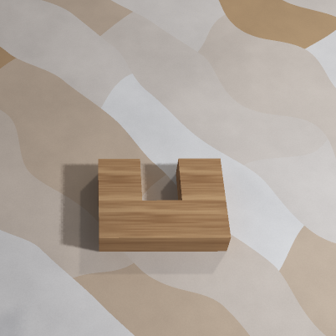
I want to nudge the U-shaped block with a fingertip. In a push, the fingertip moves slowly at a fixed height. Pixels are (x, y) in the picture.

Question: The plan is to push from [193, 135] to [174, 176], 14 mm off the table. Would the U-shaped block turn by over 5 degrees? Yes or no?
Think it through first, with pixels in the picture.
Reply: In the picture, it goes mostly down.
The center of mass is at [161, 207].
The push's line passes through the center of mass.
Pushing down, through the center of mass, slides it with almost no turn.
Answer: No
